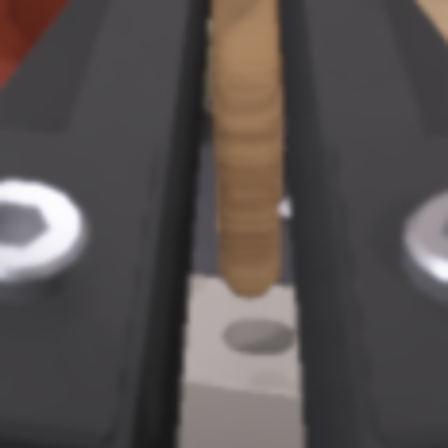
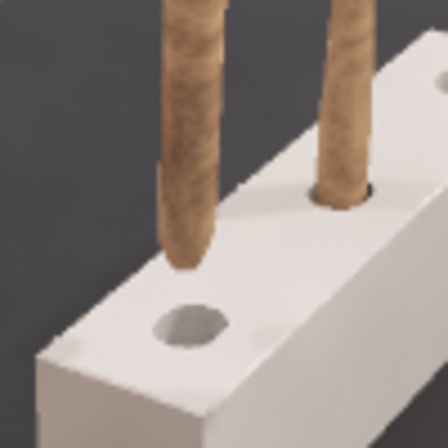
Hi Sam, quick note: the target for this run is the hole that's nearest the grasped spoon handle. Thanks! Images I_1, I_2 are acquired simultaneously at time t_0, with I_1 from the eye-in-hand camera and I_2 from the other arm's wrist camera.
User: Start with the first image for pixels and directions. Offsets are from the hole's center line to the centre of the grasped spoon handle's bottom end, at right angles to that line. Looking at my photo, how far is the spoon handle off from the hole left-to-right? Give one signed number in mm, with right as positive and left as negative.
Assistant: -2 mm
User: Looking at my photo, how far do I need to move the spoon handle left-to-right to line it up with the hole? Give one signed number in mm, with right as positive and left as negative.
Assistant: +2 mm
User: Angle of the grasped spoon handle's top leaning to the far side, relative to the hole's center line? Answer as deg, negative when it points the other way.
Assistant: -1.1
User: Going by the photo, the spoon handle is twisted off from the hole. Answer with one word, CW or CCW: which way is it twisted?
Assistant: CCW
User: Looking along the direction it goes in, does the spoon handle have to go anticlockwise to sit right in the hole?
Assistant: No
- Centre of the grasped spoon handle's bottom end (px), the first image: (249, 290)
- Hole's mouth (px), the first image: (259, 336)
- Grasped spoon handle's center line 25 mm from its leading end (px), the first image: (248, 171)
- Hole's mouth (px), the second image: (190, 326)
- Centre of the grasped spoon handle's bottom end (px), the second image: (186, 260)
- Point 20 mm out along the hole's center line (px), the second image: (193, 197)
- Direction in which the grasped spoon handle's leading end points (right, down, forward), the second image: [0.01, 0.82, 0.58]
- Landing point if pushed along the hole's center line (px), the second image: (184, 331)
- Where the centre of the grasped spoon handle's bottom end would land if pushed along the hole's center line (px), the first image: (248, 335)
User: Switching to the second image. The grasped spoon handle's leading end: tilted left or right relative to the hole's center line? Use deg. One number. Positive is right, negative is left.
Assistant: -0.5
